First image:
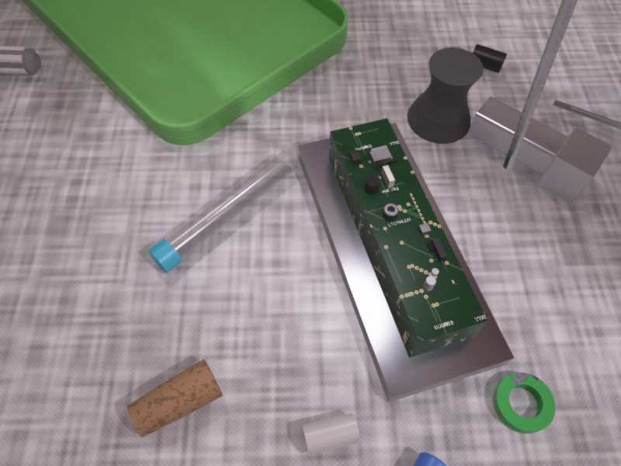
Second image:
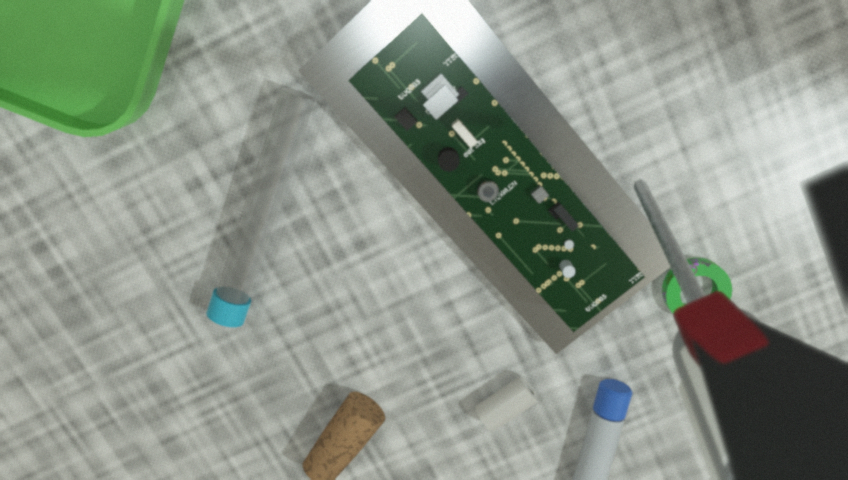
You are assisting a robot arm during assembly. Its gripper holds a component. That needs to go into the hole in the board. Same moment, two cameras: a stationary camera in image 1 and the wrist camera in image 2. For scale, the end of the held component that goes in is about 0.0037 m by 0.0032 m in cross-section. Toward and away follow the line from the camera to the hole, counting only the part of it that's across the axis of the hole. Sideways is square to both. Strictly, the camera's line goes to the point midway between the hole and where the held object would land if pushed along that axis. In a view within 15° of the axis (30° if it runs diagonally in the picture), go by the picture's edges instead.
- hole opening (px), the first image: (391, 209)
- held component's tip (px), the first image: (507, 166)
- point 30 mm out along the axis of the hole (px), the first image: (401, 170)
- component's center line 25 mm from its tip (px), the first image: (522, 126)
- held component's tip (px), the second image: (639, 184)
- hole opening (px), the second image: (488, 191)
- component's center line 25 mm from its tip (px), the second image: (655, 217)
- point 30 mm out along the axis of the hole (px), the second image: (496, 215)
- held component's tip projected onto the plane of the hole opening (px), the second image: (606, 157)
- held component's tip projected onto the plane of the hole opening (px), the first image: (478, 219)
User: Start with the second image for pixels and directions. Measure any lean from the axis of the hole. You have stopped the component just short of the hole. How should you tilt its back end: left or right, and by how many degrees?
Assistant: Right, 6°
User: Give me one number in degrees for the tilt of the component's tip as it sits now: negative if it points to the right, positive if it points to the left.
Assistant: -6°
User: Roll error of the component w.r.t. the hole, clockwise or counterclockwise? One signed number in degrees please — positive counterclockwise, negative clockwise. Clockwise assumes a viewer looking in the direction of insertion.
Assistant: -15
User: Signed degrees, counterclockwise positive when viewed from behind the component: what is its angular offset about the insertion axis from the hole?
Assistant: -15
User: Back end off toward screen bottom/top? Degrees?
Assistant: Toward screen bottom, 6°
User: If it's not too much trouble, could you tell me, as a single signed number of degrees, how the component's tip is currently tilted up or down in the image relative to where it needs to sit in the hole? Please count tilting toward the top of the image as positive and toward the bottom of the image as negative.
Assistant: +6°
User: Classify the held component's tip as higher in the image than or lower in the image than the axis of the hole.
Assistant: higher
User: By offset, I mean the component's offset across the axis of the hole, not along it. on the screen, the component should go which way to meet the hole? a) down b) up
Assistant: a
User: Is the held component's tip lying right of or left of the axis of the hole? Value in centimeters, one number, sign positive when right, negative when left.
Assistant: 3.85
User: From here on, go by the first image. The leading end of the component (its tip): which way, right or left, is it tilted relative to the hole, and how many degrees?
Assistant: Right, 6°
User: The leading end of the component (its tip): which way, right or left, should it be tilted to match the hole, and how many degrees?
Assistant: Left, 6°
